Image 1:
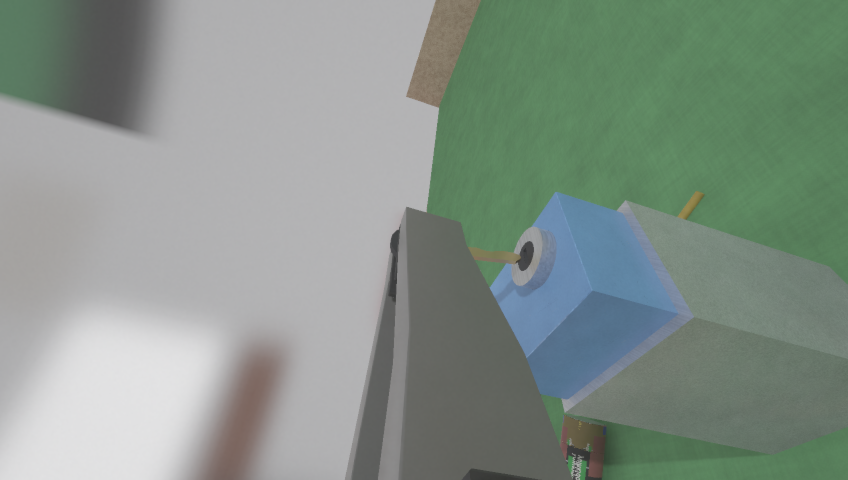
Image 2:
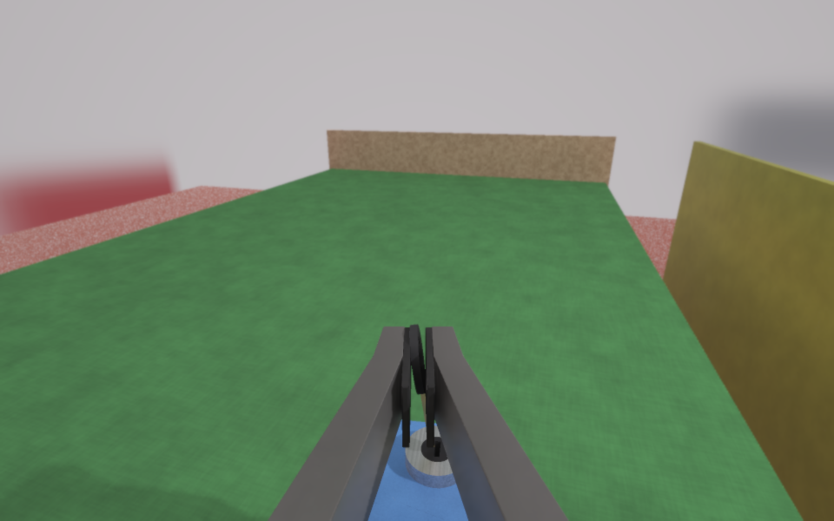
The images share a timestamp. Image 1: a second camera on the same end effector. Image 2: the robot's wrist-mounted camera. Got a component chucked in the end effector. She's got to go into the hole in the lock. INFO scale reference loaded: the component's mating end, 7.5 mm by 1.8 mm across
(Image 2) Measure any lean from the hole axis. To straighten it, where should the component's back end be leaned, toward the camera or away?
It should be leaned away from the camera.

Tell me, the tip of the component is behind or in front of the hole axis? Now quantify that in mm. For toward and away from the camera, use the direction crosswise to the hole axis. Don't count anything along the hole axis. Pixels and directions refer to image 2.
0 mm

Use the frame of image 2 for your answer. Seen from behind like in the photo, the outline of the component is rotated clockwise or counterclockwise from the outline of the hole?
counterclockwise

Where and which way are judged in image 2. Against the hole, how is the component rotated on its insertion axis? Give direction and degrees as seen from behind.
Anticlockwise 8°

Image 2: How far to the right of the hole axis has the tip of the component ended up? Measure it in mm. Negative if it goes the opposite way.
-2

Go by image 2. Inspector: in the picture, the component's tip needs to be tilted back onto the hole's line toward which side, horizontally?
Left

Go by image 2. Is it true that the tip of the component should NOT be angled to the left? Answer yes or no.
no

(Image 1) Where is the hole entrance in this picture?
x=525, y=256

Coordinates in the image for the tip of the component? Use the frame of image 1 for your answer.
x=519, y=258

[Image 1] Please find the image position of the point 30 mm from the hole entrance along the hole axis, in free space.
x=461, y=238

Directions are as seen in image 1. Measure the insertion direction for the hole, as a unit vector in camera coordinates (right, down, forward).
[0.95, 0.26, 0.18]

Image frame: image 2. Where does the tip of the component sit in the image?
x=432, y=445

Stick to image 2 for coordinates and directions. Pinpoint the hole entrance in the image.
x=437, y=448

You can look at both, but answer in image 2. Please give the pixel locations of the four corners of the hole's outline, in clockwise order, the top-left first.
x=434, y=441, x=440, y=441, x=439, y=457, x=432, y=456

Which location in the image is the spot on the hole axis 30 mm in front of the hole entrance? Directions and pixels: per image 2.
x=438, y=389

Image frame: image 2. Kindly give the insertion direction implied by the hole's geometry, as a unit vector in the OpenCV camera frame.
[0.00, 0.94, 0.35]

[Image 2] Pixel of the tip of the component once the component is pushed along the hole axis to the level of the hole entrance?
x=432, y=448

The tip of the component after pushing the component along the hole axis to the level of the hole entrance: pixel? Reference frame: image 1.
x=523, y=259

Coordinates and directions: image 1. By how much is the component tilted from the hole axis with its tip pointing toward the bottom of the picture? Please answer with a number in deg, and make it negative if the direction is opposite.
-8

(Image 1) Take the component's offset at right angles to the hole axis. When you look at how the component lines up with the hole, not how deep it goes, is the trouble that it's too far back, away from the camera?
Yes
